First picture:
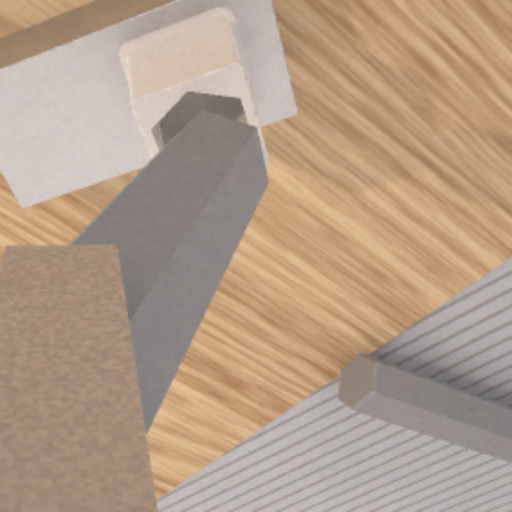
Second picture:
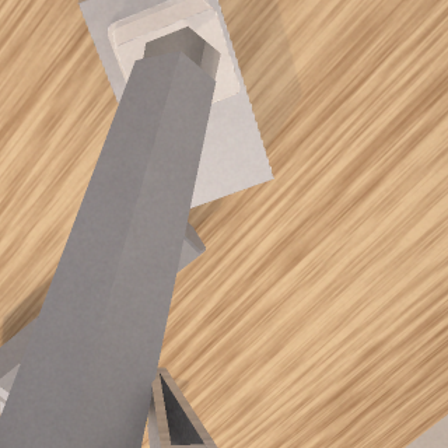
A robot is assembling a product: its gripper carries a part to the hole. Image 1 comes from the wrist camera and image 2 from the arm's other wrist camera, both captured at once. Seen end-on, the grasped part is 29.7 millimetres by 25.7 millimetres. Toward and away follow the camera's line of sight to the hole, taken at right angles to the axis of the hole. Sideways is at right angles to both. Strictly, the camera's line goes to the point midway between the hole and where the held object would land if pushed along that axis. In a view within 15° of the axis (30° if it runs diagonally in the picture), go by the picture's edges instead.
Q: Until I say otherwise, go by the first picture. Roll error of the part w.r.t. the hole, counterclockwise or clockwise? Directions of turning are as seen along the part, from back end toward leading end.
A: Clockwise
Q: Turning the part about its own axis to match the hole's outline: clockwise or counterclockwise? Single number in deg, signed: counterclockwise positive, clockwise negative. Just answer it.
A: 2
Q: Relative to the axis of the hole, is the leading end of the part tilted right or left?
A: Right
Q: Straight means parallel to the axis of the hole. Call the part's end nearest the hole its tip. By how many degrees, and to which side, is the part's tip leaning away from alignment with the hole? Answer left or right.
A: 15 degrees, right
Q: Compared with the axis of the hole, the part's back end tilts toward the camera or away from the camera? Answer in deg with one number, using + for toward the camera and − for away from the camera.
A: 21
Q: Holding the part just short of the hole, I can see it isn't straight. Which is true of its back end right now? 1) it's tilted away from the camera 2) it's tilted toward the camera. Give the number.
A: 2
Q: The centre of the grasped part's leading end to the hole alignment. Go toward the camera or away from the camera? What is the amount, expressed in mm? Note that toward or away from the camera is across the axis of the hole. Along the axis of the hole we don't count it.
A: Away, 5.6 mm
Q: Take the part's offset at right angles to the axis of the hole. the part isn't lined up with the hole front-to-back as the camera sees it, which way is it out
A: forward, toward the camera
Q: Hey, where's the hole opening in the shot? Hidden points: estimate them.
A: (202, 136)
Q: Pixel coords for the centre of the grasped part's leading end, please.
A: (216, 163)
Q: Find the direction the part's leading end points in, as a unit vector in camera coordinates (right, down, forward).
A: [0.31, -0.46, 0.83]
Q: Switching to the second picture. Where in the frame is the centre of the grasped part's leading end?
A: (171, 87)
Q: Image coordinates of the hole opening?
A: (179, 69)
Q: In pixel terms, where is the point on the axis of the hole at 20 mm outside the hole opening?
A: (187, 85)
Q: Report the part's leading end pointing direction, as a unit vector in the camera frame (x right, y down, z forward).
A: [0.25, -0.67, 0.70]
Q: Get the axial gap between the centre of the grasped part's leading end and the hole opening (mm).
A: 23.5 mm
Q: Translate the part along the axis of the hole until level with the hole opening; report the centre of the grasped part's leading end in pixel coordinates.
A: (162, 69)
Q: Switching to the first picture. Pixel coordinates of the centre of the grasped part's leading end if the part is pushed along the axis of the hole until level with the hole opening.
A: (205, 118)
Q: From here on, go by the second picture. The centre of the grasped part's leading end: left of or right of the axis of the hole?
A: Left
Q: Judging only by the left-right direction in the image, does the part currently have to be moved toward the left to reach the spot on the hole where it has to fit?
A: No
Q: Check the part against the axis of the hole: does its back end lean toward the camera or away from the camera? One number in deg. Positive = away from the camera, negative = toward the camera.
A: 11
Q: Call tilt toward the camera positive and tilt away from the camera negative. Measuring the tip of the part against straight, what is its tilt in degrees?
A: +11°
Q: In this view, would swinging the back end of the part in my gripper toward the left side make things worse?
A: Yes
